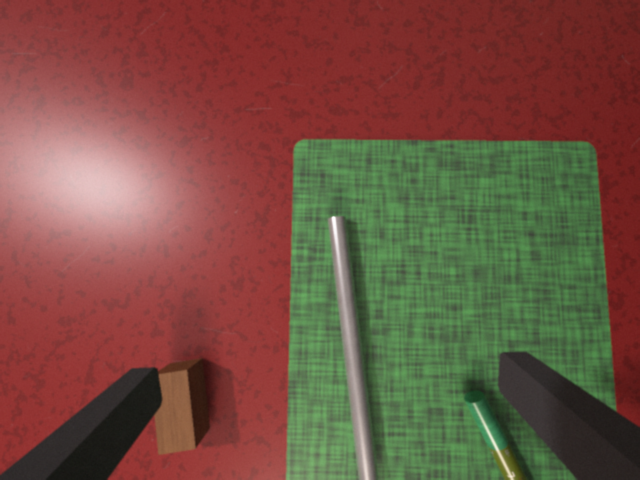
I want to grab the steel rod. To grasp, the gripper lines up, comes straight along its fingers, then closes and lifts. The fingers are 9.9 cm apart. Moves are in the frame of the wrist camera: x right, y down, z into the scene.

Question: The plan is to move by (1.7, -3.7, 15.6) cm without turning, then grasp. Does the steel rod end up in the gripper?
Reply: No

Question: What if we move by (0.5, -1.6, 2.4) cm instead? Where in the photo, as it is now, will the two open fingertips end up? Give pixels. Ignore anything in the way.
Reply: (209, 309) and (471, 298)

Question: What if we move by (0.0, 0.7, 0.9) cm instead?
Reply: (176, 391) and (480, 379)

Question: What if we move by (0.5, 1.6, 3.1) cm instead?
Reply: (215, 383) and (461, 372)
